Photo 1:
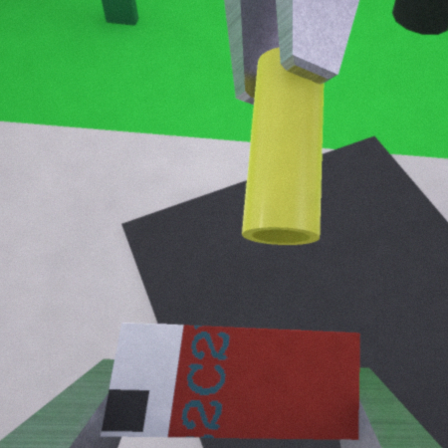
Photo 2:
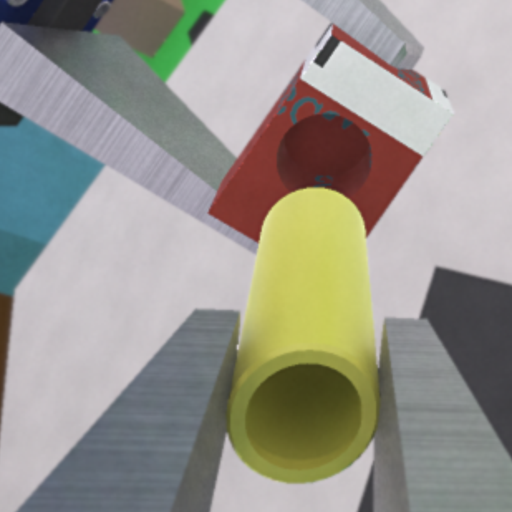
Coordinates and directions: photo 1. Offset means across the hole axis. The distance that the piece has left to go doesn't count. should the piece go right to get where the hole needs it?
no

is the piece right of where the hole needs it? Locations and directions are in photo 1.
yes

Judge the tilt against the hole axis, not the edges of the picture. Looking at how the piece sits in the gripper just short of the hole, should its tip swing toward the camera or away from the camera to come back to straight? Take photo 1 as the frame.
Its tip should swing 2° away from the camera.

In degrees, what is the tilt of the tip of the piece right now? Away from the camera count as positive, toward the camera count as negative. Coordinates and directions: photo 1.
-2°

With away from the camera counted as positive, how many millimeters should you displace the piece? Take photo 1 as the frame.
-2.9 mm
